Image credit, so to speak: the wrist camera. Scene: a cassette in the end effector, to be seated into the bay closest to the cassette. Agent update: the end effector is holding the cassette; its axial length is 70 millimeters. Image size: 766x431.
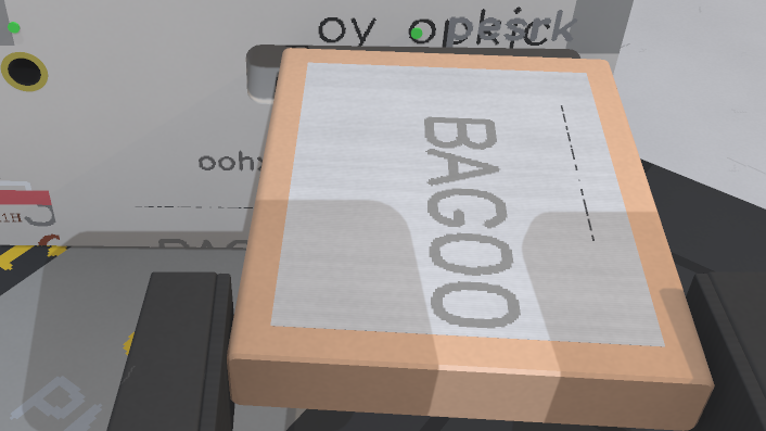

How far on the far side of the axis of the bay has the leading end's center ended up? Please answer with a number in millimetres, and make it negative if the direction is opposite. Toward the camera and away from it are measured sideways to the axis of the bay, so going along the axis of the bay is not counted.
0
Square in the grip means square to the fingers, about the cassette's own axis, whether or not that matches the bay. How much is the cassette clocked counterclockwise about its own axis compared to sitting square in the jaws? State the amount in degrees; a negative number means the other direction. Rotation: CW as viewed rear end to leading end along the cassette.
0.0
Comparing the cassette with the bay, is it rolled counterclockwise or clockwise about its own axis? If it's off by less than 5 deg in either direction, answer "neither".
neither
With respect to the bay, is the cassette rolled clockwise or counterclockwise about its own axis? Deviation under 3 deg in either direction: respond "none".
none
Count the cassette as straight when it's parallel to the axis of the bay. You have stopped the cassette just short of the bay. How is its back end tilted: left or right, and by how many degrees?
Left, 3.9°
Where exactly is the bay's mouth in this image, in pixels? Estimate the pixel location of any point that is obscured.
[411, 77]
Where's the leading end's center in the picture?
[442, 76]
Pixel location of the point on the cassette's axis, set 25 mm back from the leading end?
[448, 163]
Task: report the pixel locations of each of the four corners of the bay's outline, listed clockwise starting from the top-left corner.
[245, 44], [584, 49], [569, 108], [247, 104]
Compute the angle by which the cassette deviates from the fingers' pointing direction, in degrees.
4.0
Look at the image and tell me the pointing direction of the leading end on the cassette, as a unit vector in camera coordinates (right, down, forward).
[0.07, -0.66, 0.75]
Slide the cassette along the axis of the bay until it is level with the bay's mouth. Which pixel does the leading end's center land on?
[441, 69]
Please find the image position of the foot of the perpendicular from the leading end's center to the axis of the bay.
[412, 83]
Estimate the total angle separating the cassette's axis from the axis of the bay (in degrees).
4.0
